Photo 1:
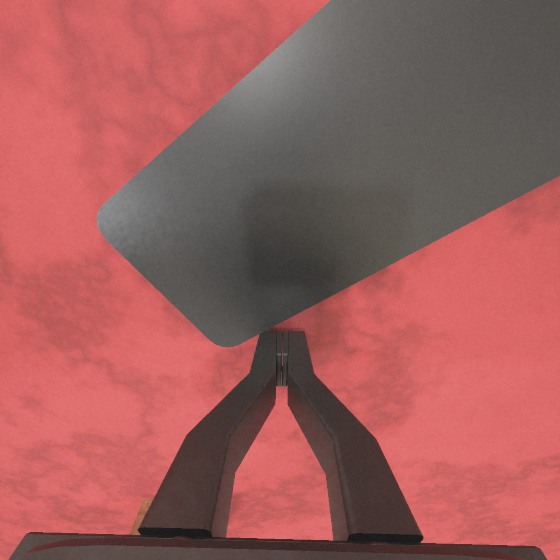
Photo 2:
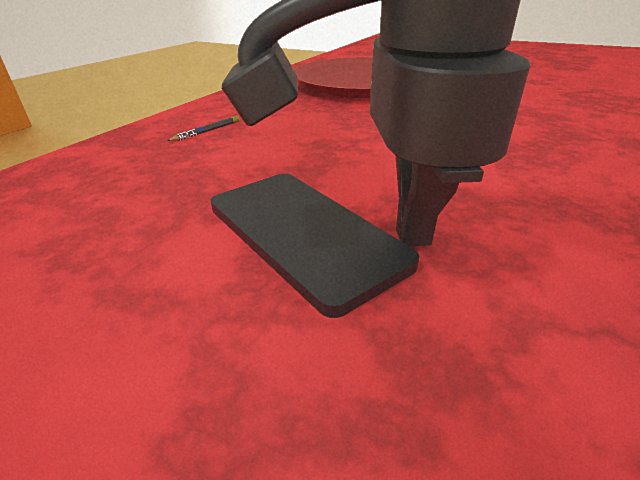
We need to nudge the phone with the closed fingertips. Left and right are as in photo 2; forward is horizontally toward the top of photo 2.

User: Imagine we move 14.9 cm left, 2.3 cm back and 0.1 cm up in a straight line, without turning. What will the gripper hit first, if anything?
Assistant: The phone
